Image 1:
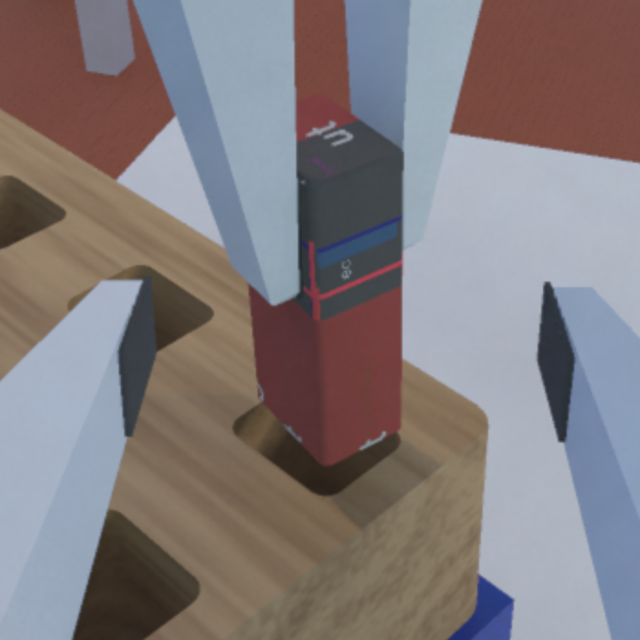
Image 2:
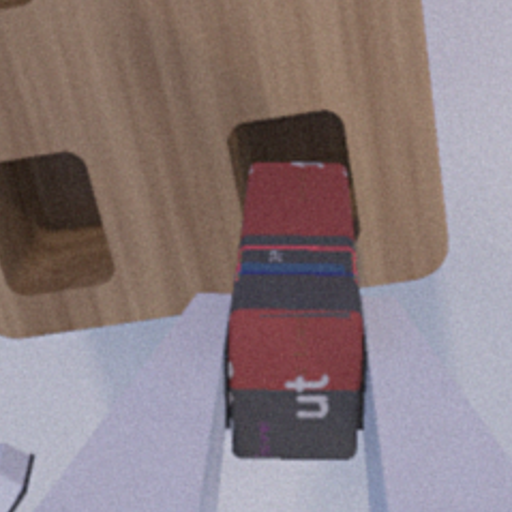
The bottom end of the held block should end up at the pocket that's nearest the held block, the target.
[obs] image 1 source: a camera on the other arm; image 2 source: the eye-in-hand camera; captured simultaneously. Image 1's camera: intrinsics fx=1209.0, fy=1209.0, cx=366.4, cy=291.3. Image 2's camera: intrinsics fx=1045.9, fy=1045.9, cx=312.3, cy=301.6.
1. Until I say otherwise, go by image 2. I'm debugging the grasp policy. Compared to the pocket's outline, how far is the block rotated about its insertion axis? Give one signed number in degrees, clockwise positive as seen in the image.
10°

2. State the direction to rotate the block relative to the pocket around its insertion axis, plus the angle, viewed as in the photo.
counterclockwise, 10°

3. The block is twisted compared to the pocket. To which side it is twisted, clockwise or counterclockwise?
Clockwise

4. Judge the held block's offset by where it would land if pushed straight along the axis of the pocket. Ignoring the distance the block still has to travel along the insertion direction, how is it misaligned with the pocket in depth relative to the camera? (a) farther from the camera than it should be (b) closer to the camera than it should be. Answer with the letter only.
a
